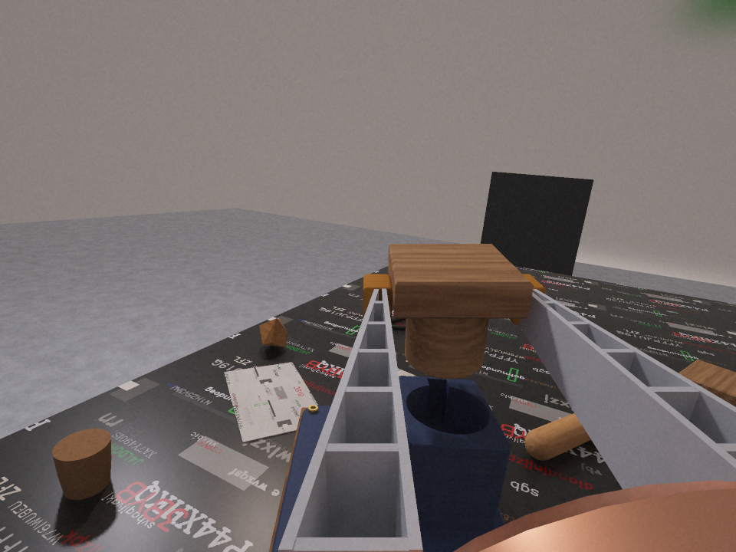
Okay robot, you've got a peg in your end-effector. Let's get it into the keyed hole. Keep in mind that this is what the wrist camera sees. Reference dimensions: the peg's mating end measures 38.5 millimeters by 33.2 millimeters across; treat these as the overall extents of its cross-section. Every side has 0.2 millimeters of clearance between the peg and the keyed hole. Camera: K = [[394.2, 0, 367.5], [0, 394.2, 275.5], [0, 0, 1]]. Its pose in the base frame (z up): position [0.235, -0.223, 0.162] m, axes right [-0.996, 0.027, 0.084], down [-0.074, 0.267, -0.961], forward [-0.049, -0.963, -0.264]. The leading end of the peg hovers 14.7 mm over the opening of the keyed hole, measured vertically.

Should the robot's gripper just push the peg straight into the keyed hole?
No. Tilt the peg's upper end 3° right and 7° away from the camera, pivoting on its bottom. Shift the peg 4.7 mm right and 13.8 mm toward the camera. Then push it straight in.

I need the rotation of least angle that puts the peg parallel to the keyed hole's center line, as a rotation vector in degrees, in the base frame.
[6, -5, 0]

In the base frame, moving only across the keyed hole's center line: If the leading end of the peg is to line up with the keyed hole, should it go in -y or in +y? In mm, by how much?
+y, 14.6 mm

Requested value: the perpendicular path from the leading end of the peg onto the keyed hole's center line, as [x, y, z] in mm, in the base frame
[-0.5, 14.6, 0.0]
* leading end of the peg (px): (443, 357)
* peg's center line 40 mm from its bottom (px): (450, 270)
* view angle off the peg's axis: 58°
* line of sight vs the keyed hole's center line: 58°
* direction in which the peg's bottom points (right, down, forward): [0.00, 0.93, 0.36]
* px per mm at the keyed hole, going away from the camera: 1.4
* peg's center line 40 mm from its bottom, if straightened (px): (456, 267)
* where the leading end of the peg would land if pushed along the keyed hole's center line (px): (438, 387)
